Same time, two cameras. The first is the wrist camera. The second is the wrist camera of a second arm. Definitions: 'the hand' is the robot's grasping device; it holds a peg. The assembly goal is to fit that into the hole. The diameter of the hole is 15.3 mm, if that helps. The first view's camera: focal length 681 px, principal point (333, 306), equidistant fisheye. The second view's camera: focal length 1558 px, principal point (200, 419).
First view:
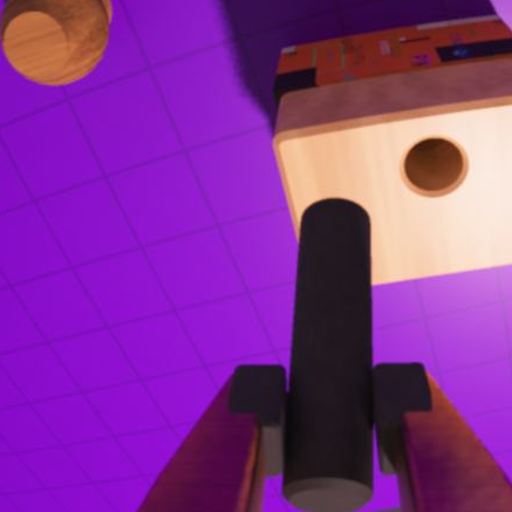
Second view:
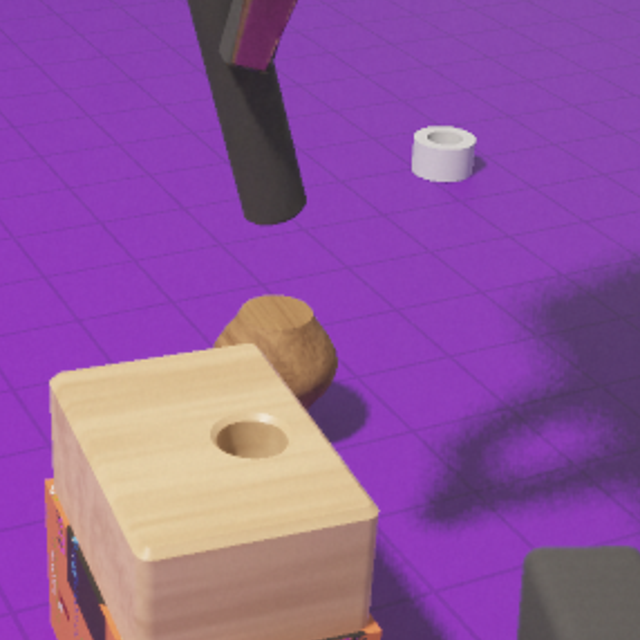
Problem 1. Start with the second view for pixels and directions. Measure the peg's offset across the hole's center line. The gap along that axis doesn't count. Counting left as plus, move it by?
3.0 mm
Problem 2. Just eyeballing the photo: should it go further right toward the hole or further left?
It should go further left.
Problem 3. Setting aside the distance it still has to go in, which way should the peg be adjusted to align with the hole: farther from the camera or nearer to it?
Nearer
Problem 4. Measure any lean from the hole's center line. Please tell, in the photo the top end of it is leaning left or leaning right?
left
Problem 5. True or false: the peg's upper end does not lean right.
true
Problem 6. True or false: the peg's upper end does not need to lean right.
false
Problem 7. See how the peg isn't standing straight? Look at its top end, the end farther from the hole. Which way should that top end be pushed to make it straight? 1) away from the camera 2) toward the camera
1
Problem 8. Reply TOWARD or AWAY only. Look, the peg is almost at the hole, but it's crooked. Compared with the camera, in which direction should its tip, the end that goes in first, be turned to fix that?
TOWARD
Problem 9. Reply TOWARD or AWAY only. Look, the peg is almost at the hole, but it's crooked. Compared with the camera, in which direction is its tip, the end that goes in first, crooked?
AWAY
